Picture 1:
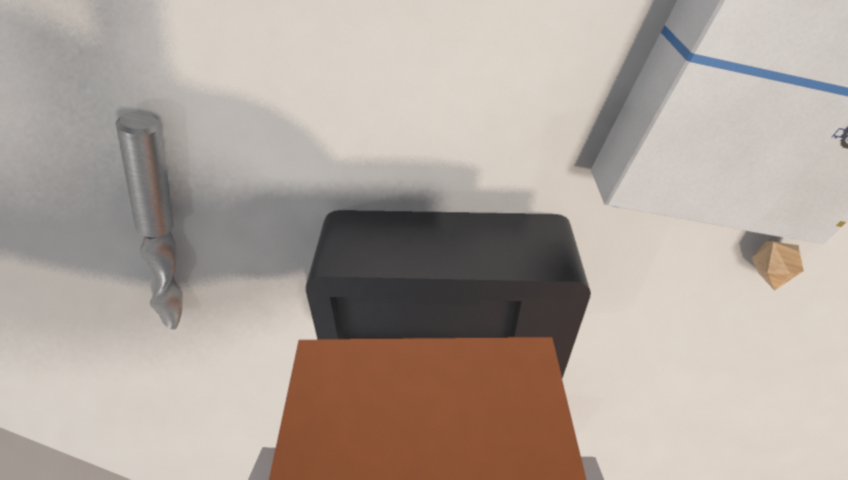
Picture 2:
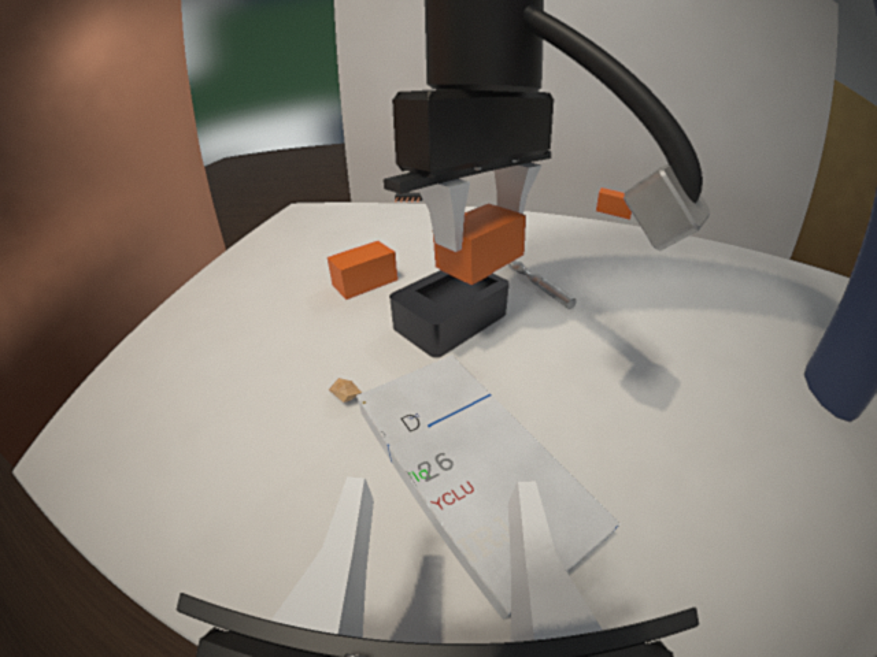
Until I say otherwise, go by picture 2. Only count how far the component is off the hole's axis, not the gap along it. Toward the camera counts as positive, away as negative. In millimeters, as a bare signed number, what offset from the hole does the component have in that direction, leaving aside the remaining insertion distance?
16.0
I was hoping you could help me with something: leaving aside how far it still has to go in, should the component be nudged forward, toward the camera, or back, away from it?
back
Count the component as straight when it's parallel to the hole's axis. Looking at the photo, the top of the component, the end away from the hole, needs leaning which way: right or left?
right
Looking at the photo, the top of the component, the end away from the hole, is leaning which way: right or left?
left
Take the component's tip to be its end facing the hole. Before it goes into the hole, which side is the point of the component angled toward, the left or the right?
It's angled toward the right.
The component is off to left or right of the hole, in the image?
Right
